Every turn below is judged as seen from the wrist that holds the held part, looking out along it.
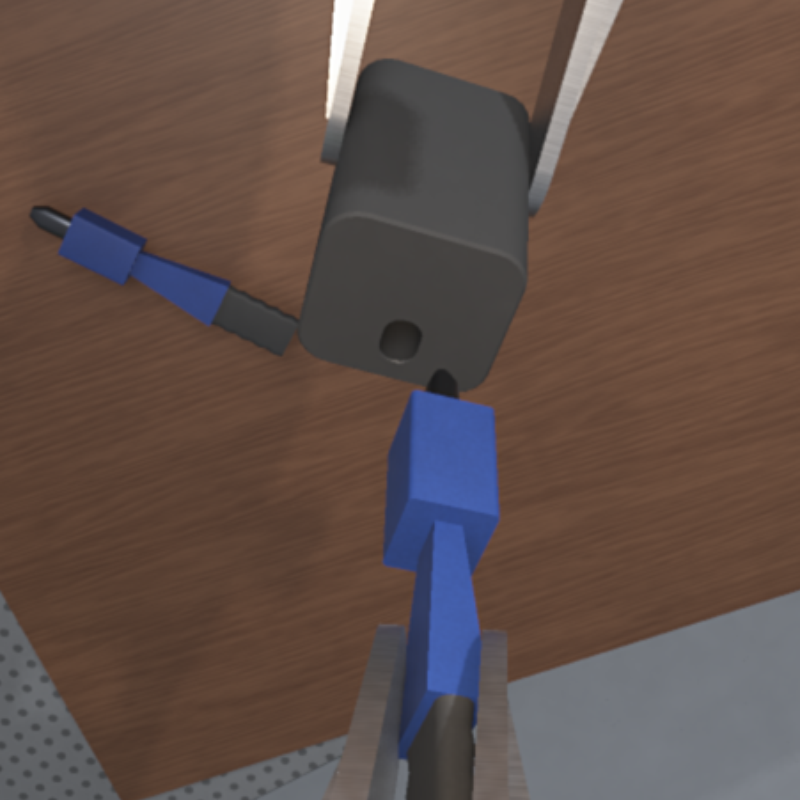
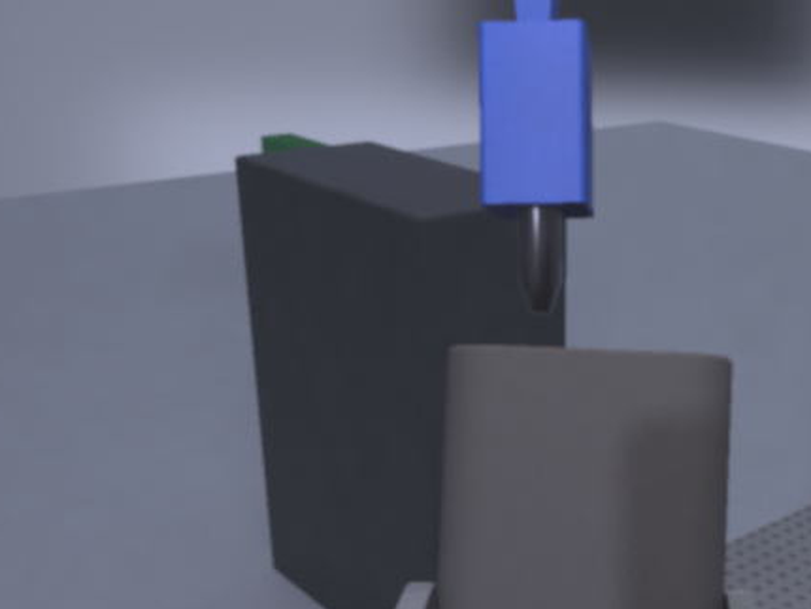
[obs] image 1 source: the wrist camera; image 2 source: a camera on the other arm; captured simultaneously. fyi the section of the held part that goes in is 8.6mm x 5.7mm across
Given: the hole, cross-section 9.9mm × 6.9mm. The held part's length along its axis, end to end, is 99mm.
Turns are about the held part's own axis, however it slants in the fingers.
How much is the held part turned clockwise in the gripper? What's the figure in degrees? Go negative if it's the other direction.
17
